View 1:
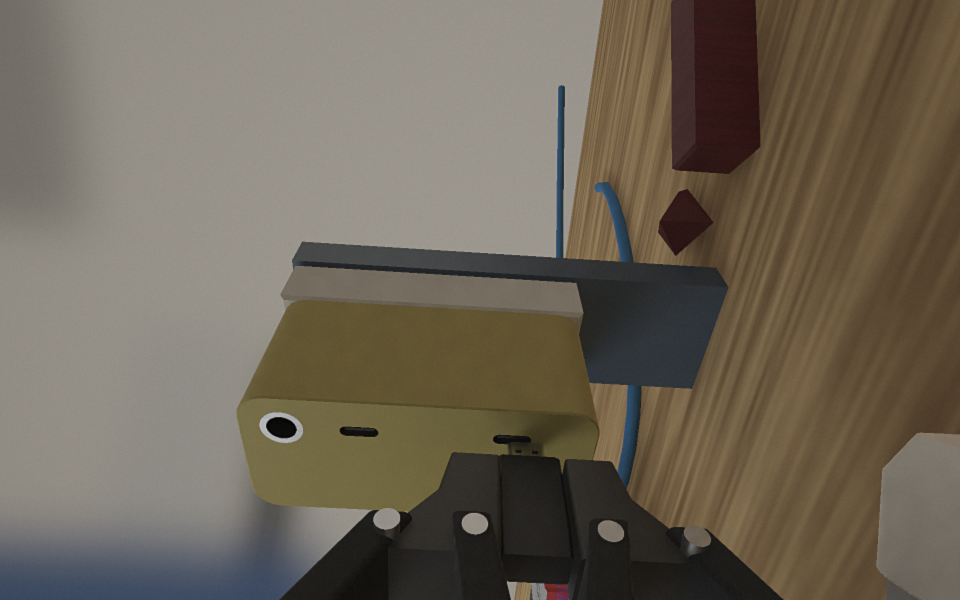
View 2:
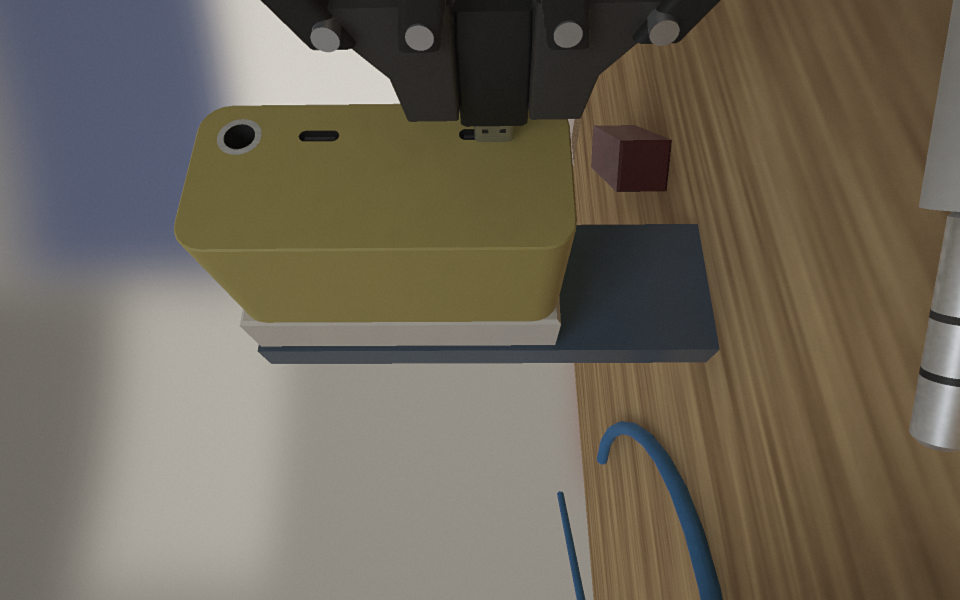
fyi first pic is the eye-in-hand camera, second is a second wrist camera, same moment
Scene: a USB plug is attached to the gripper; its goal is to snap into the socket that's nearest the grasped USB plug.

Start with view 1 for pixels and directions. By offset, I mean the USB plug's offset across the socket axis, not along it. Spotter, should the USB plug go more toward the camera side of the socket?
Yes

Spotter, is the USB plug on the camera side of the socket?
No

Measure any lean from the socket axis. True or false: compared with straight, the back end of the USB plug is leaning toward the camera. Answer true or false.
true

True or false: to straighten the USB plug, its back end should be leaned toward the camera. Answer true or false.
false

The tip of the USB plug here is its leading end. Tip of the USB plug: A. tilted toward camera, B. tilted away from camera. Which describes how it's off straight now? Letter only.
B

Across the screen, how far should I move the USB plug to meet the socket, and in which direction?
2.9 mm to the left

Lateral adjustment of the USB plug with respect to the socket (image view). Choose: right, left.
Left
